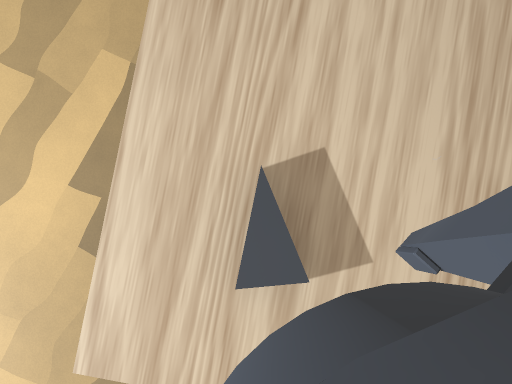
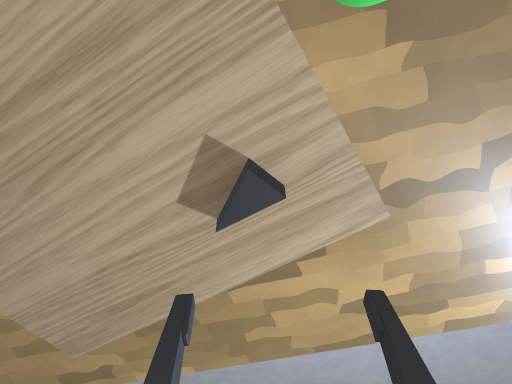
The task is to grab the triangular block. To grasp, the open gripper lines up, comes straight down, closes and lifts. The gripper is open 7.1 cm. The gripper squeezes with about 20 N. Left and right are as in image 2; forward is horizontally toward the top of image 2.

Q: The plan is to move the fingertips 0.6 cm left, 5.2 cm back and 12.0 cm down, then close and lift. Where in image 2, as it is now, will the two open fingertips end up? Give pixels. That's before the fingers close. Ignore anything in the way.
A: (212, 217) and (304, 216)

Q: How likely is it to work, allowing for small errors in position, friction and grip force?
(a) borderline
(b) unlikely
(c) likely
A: c
